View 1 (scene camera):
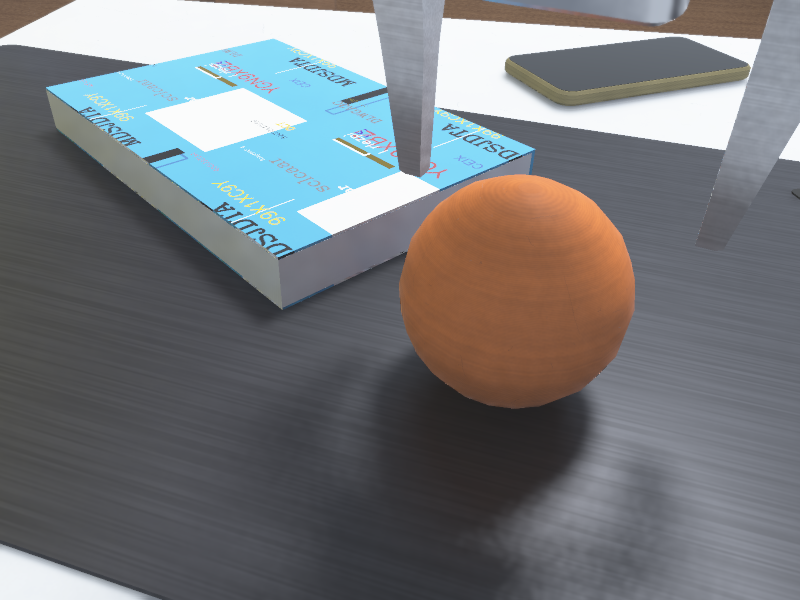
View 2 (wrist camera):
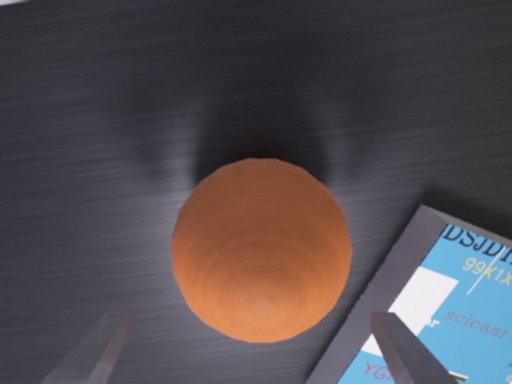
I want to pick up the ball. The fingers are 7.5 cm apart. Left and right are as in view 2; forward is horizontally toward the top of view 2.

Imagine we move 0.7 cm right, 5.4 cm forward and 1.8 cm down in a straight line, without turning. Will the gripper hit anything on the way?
No
